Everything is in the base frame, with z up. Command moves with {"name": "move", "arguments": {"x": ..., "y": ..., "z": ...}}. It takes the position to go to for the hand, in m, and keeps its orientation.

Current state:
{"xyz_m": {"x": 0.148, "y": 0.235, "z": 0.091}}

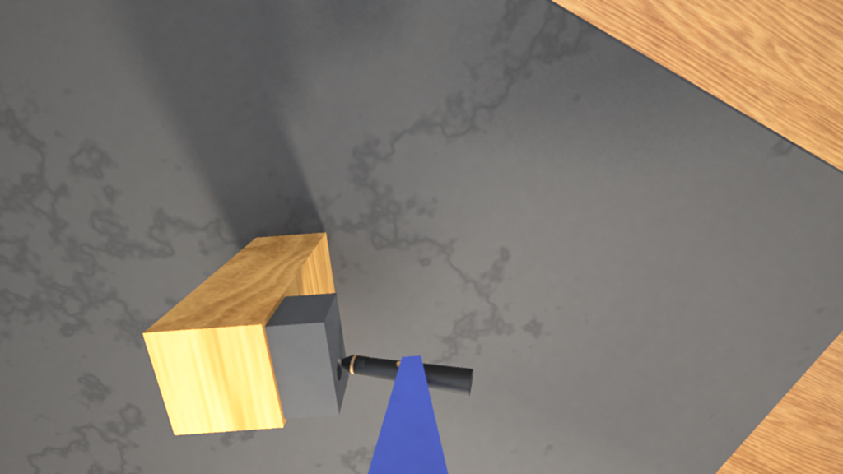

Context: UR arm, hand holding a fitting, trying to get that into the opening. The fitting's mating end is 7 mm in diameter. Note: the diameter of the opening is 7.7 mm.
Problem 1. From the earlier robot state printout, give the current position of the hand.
{"x": 0.148, "y": 0.235, "z": 0.091}
